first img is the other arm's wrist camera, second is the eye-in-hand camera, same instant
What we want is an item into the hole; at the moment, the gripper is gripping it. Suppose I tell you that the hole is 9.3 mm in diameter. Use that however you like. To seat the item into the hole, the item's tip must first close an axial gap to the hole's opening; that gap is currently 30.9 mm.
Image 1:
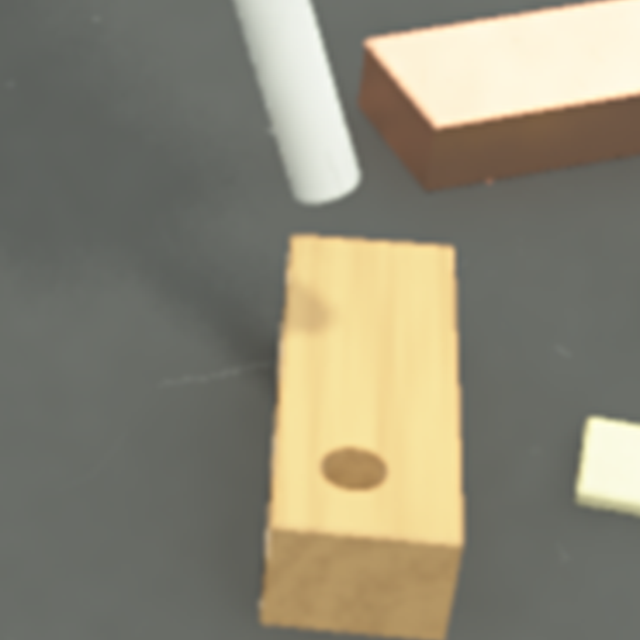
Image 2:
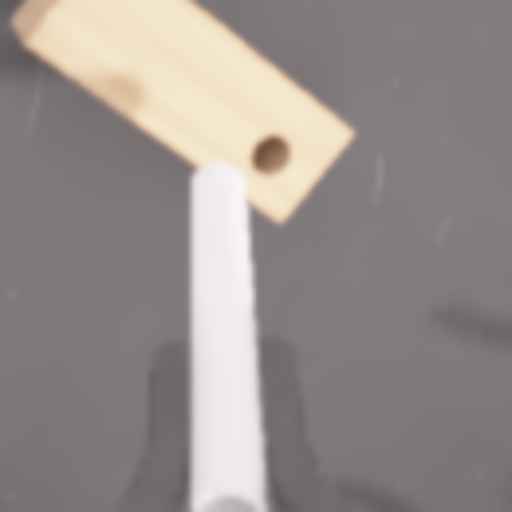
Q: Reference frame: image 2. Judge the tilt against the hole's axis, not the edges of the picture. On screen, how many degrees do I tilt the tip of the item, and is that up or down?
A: 12°, down
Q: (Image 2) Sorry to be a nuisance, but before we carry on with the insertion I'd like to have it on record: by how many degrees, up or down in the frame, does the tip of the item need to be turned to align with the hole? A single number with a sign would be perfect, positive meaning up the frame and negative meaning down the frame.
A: -12°
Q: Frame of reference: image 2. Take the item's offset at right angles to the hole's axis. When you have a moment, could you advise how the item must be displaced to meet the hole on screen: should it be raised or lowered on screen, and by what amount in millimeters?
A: Lowered, 9 mm
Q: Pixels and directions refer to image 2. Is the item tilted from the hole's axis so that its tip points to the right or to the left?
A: right
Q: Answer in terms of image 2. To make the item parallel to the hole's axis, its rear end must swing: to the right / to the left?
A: right
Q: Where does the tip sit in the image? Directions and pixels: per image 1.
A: (326, 184)
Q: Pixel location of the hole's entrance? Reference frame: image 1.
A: (353, 468)
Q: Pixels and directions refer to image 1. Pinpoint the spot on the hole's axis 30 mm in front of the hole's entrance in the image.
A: (378, 291)
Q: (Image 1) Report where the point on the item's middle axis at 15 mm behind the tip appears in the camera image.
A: (297, 86)
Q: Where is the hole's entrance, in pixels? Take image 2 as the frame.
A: (271, 155)
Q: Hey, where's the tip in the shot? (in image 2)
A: (218, 184)
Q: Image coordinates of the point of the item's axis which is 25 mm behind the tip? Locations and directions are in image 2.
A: (221, 279)
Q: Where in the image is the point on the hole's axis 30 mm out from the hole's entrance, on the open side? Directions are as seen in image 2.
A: (328, 213)
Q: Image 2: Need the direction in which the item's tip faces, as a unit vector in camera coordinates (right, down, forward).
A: [-0.03, -0.62, 0.79]
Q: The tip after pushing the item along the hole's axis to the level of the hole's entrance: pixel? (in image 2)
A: (170, 126)
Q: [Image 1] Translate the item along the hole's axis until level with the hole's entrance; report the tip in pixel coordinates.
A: (305, 364)
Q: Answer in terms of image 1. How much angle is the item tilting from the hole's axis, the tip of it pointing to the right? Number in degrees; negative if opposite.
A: +20
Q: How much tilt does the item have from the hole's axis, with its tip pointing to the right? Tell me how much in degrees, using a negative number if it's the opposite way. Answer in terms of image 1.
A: +20
